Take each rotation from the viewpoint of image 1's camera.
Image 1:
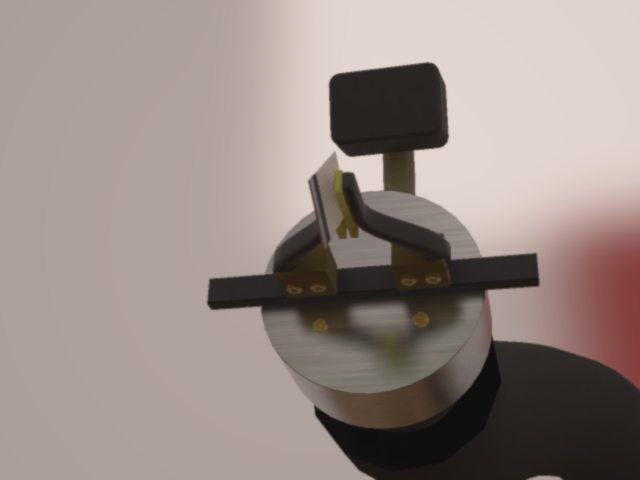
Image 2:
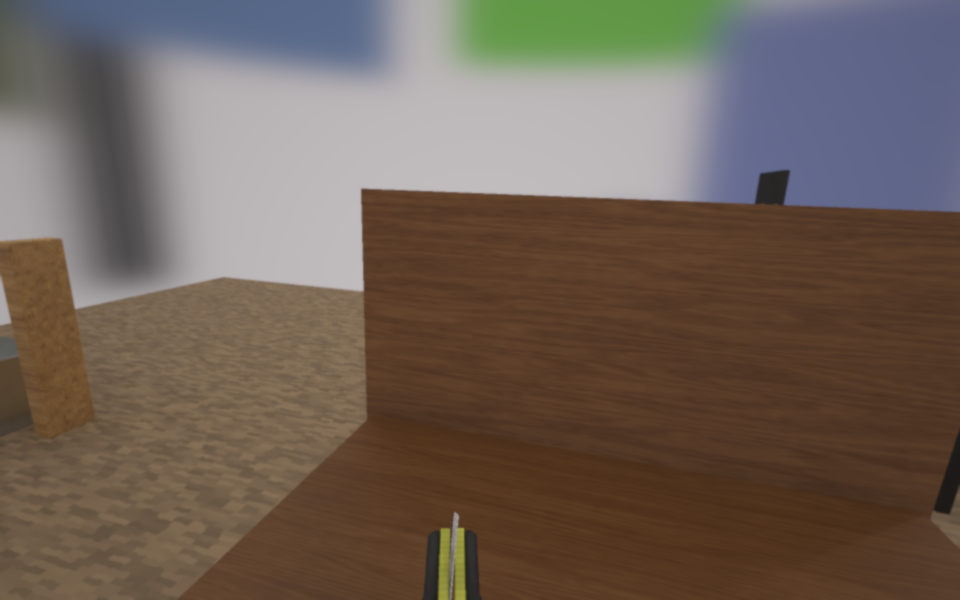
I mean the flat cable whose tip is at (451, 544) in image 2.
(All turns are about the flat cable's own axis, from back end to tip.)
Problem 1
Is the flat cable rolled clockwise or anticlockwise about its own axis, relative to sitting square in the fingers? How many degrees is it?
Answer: Anticlockwise, 5°
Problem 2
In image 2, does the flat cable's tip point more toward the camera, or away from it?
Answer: Away
